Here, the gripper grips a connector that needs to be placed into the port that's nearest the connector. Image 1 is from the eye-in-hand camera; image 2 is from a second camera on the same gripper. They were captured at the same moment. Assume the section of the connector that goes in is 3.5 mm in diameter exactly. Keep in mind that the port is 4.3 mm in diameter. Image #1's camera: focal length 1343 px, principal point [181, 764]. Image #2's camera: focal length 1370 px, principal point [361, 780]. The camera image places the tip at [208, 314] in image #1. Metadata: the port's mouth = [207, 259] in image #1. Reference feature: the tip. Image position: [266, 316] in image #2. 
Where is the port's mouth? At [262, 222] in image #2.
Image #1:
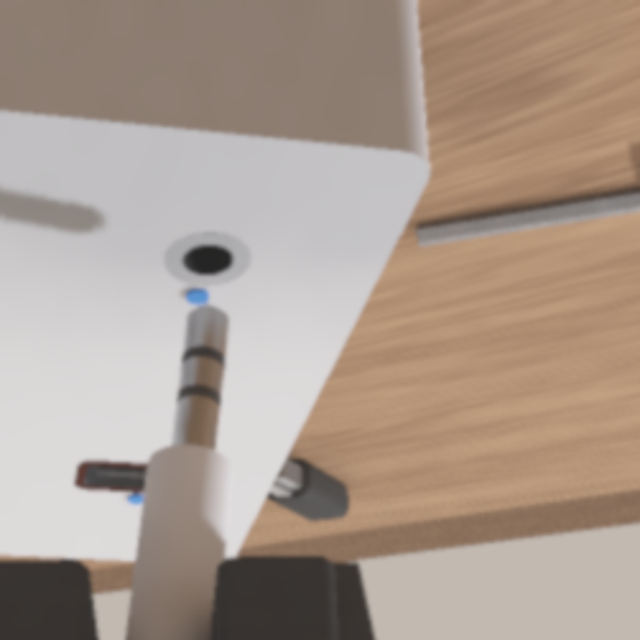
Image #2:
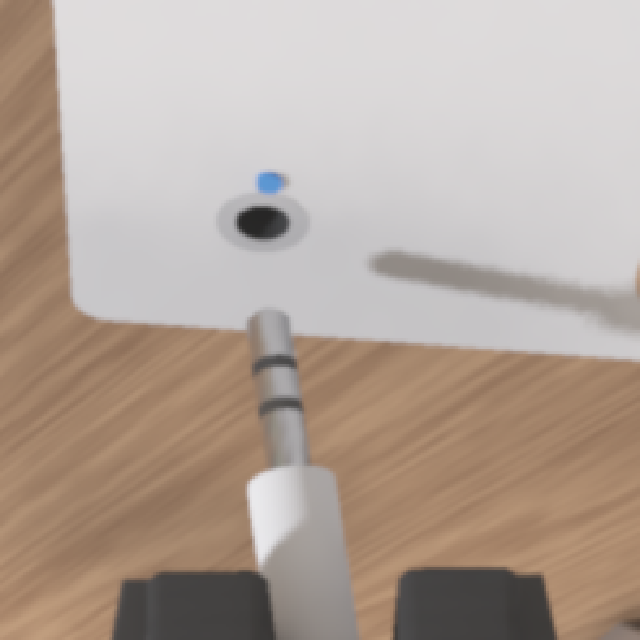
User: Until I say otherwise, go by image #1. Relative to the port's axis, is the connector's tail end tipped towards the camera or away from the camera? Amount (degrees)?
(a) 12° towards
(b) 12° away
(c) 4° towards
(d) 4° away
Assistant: c
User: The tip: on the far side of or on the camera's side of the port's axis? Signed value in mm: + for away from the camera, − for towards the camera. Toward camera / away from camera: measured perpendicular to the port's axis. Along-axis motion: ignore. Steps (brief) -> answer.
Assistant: Image #1: tip at [208, 314], port at [207, 259]
Image #2: tip at [266, 316], port at [262, 222]
Let g be the gap along the axis, d the offset away from image #1's camera, and s the offset to the right in image #1
s ≈ -0.1 mm
In image #1 it looks 4.1 mm out along the axis: 0.82 g + 0.57 d = 4.1
In image #2 it looks 6.8 mm out along the axis: 0.8 g - 0.59 d + 0.06 s = 6.8
Solving: g = 6.7 mm, d = -2.4 mm
Answer: -2.4
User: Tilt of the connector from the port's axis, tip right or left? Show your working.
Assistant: Tip at [208, 314]
20 mm back along its center line: [182, 537]
If it were straight, that would be at [215, 546]
The difference has a component of 32.4 px left
At about 13.16 px/mm, that's 32.4 / 13.16 = 2.5 mm
Its tail end leans asin(2.5 / 20) = 7° that way, so its tip points right
Answer: right
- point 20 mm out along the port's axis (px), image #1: [214, 480]
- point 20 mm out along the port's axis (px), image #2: [263, 457]
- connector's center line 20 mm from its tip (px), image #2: [302, 558]
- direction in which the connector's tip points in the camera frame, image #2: [-0.15, -0.97, 0.18]
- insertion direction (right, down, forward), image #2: [-0.02, -0.97, 0.25]
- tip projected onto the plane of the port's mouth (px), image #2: [266, 241]
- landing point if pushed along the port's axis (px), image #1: [206, 242]
